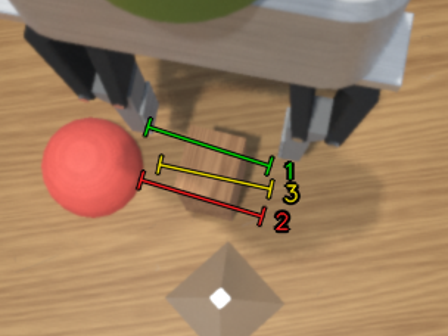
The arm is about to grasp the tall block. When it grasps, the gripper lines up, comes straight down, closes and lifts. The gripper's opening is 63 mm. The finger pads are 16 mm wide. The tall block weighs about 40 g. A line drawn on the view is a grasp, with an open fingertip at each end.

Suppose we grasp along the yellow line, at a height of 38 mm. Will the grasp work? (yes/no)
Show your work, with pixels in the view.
Open fingertips: (159, 164) and (270, 189)
Way in: clear.
The fingers overlap it by 30 mm from their tips.
Width at the pads: 28 mm
Once gripped, the pads press on it head-on.
Weight: about 40 g
Center of mass: (213, 177), 0 mm horizontally from the middle of where it's gripped
The pads can hold that.
Answer: yes
